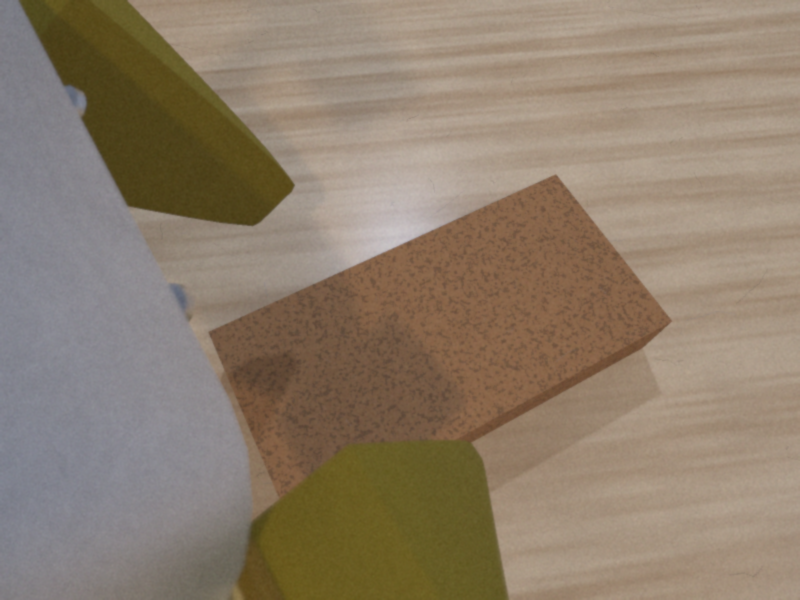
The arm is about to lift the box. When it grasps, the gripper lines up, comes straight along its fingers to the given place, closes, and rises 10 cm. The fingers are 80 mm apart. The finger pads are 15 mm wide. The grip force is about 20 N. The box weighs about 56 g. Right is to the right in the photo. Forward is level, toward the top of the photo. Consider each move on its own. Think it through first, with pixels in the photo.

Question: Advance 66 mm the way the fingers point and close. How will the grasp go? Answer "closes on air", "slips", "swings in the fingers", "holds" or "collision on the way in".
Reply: Open fingertips: [382, 255] and [514, 438]
Their height above the table: 9 mm
Way in: clear.
The fingers overlap it by 22 mm from their tips.
Width at the pads: 68 mm
Once gripped, the pads press on it about 5° from head-on.
Weight: about 56 g
Center of mass: [439, 340]
The pads can hold that.
Answer: holds

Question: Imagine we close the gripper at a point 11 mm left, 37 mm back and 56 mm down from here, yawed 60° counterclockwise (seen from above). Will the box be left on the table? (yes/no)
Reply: Open fingertips: [187, 513] and [452, 503]
Their height above the table: 11 mm
Way in: clear.
The fingers overlap it by 15 mm from their tips.
They meet a corner or a slope.
That's too steep for friction to hold.
Answer: yes

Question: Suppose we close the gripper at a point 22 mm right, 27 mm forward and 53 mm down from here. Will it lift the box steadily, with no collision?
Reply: Open fingertips: [366, 229] and [495, 408]
Their height above the table: 13 mm
Way in: a finger hits the box at [465, 434].
Answer: No.

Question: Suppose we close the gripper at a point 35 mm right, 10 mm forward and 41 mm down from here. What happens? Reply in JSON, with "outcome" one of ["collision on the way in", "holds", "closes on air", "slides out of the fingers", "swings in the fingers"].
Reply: Open fingertips: [402, 251] and [550, 452]
Their height above the table: 26 mm
Way in: a finger hits the box at [375, 256].
Answer: {"outcome": "collision on the way in"}

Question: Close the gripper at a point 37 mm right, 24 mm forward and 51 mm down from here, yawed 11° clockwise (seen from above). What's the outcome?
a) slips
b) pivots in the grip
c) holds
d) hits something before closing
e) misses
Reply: Open fingertips: [426, 225] and [525, 426]
Their height above the table: 16 mm
Way in: clear.
The fingers overlap it by 15 mm from their tips.
Width at the pads: 68 mm
Once gripped, the pads press on it about 5° from head-on.
Weight: about 56 g
Center of mass: [439, 340]
The pads can hold that.
Answer: c

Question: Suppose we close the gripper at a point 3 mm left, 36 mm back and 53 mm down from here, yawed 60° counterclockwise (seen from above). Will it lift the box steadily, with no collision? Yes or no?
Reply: Open fingertips: [215, 507] and [482, 494]
Their height above the table: 13 mm
Way in: clear.
The fingers overlap it by 14 mm from their tips.
They meet a corner or a slope.
That's too steep for friction to hold.
Answer: No
